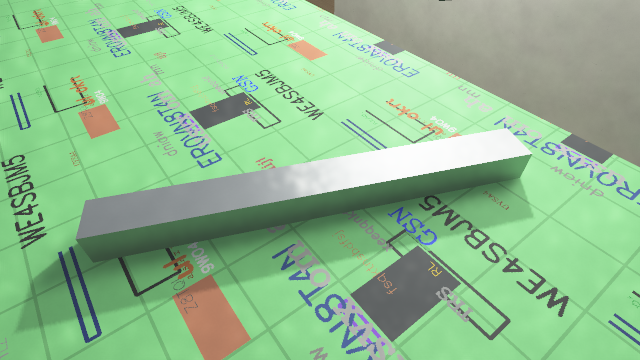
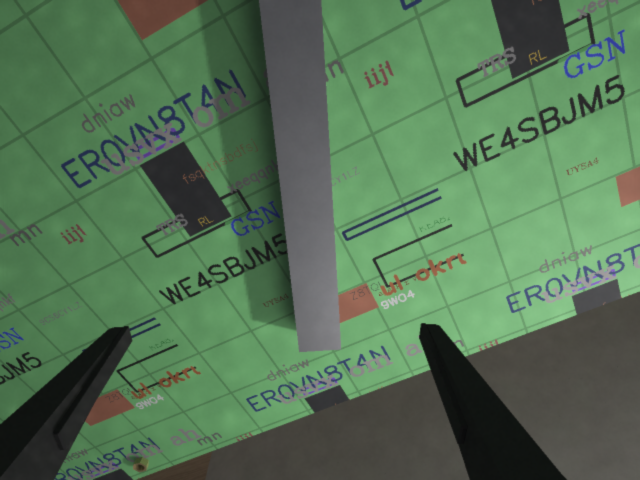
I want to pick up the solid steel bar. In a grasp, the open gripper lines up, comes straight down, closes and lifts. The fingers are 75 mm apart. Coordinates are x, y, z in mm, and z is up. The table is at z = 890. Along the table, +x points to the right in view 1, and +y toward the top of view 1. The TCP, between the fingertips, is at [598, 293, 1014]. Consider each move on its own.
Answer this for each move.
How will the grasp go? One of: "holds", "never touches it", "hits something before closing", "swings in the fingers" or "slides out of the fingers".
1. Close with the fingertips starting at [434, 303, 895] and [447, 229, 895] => never touches it
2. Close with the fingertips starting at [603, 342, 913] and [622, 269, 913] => never touches it
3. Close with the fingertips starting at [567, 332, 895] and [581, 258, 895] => holds
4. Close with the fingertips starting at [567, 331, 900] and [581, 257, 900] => holds
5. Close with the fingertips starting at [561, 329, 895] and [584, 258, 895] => holds
